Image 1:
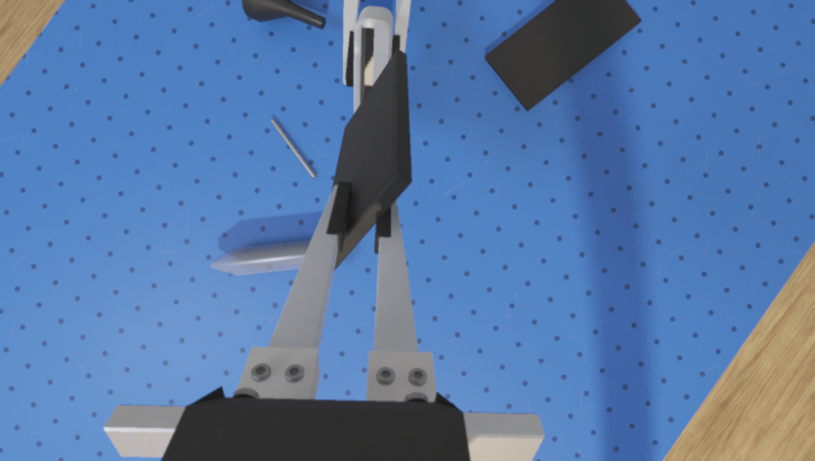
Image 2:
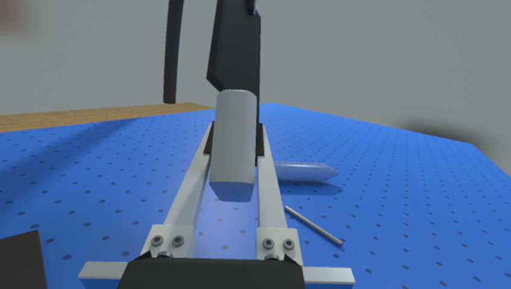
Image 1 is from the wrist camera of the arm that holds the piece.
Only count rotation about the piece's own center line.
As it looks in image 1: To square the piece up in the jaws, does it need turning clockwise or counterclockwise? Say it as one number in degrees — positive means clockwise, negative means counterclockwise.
-30
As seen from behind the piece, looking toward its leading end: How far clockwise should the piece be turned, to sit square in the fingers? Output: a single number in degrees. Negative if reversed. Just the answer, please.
-30
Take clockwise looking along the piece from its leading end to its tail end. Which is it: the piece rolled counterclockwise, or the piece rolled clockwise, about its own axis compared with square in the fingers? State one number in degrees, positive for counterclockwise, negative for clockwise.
30
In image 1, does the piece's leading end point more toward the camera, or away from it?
away
